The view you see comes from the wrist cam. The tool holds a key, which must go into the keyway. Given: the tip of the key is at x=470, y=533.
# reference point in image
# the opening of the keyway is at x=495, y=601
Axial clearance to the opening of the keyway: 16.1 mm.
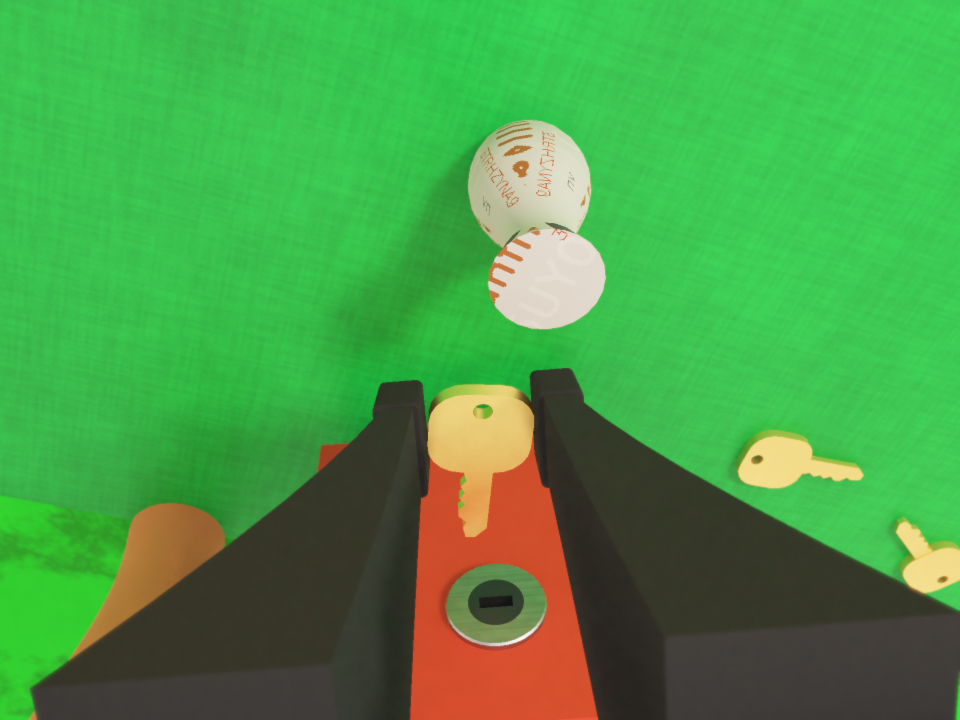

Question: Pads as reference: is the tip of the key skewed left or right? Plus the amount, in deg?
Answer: 8° left
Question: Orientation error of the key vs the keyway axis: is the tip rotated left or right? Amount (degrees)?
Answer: 7° left
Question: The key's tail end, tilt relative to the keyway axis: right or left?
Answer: Right
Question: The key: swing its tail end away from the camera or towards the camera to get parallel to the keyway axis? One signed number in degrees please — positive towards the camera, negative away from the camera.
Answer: -1
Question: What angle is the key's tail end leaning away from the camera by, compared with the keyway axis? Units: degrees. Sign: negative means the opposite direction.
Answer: -1
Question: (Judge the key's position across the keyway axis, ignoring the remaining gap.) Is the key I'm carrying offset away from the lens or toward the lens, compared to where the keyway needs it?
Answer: It's offset away from the lens.
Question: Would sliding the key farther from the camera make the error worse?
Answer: Yes
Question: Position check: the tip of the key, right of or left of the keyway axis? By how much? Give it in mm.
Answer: 4.5 mm left
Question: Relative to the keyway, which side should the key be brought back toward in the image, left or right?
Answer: Right
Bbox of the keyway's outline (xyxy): [479, 595, 513, 608]
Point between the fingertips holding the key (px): x=479, y=419
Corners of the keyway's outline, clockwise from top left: x=479, y=597, x=512, y=595, x=513, y=605, x=479, y=608
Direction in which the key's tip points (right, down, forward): [-0.07, 0.78, 0.62]
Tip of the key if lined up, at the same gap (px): x=492, y=554
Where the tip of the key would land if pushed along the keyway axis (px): x=474, y=580
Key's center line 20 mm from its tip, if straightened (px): x=463, y=467
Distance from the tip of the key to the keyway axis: 8.0 mm
